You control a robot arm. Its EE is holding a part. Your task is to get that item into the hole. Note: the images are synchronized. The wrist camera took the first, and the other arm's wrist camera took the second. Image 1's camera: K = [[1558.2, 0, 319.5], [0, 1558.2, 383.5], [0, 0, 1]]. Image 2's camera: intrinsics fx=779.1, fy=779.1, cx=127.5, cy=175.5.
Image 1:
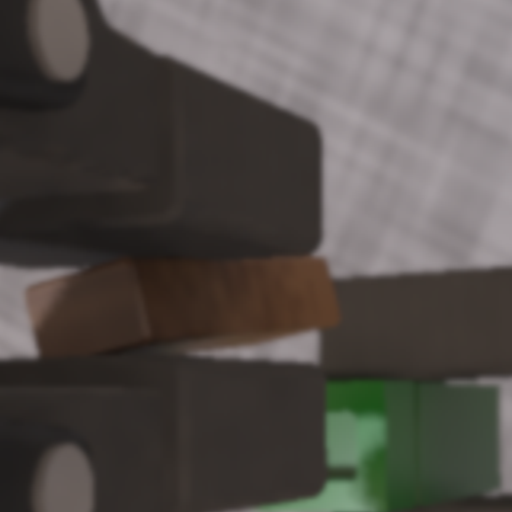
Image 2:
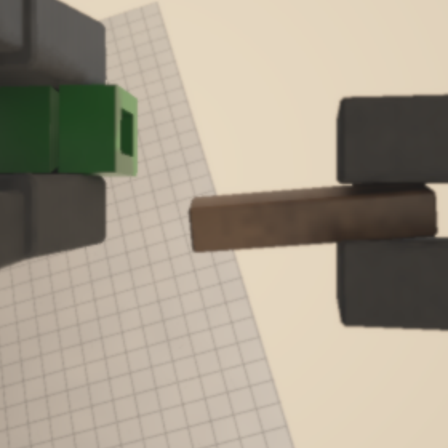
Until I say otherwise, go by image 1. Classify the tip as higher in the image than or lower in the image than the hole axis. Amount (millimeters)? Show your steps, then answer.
Tip at [288, 301], hole at [308, 447]
Gap along the axis ≈ 9.3 mm
Pushed straight in, it lands at [331, 307]
Its miss has a component of 140.7 px up in the image
Scale that way ≈ 11.18 px/mm
Offset = 140.7 / 11.18 = 12.6 mm
So: higher, 12.6 mm
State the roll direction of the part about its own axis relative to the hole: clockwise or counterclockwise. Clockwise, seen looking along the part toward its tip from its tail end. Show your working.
Across its tip, its midline runs from [280, 266] to [295, 336]
Matched to the hole, that would run from [286, 265] to [289, 336]
So it's rolled about 11° counterclockwise
So: counterclockwise
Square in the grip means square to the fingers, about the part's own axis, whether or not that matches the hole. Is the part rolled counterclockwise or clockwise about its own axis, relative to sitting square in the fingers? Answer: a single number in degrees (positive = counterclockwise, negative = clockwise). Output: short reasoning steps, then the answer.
Across its tip, its midline runs from [280, 266] to [295, 336]
Square in the fingers, that would run from [286, 265] to [289, 336]
So it's rolled about 11° counterclockwise
So: 11
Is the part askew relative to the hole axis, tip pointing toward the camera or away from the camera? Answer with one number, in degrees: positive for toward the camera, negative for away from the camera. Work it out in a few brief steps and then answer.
If it were straight, the part would be seen about 24° from end-on
It's seen about 27° from end-on
Its tail end leans 27 - 24 = 3° away from the camera, so its tip points toward the camera
So: 3
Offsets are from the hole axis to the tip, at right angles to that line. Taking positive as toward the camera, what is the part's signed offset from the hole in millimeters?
+1.8 mm
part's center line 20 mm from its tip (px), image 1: [163, 309]
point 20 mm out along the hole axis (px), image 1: [206, 455]
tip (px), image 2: [191, 224]
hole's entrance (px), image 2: [127, 133]
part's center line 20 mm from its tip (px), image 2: [346, 212]
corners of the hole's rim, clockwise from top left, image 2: [120, 106], [134, 114], [133, 157], [120, 153]
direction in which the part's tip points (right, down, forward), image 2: [-0.98, 0.08, 0.15]
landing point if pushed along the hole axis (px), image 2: [123, 223]
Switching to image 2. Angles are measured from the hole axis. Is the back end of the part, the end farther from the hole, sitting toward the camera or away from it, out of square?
Away from it
